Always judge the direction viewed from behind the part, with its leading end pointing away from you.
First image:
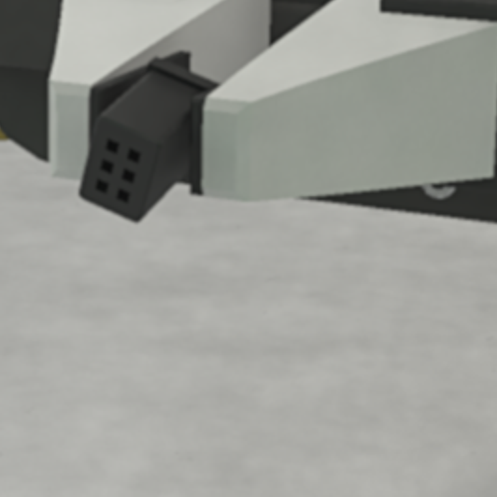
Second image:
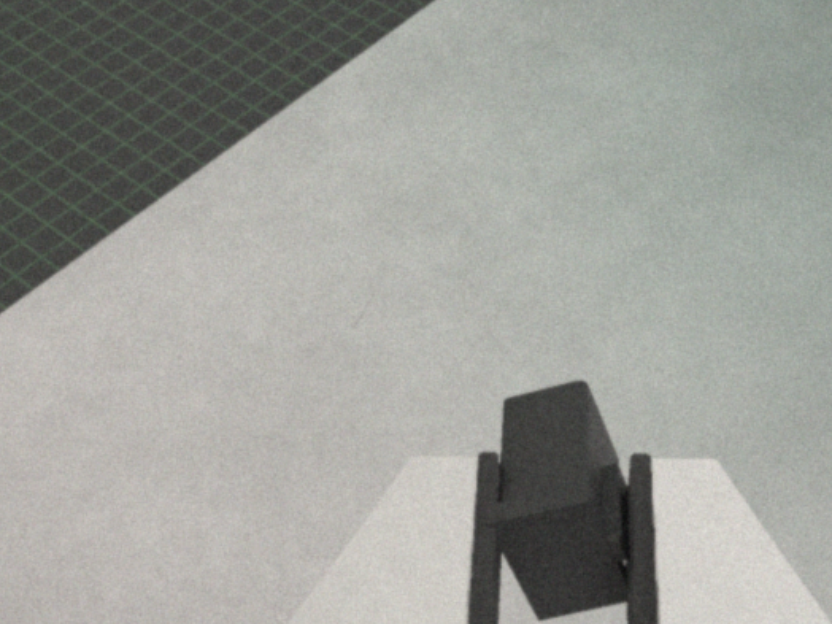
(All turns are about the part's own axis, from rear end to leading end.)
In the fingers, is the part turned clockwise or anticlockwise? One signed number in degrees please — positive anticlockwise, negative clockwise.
18.5

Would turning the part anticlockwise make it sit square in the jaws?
No
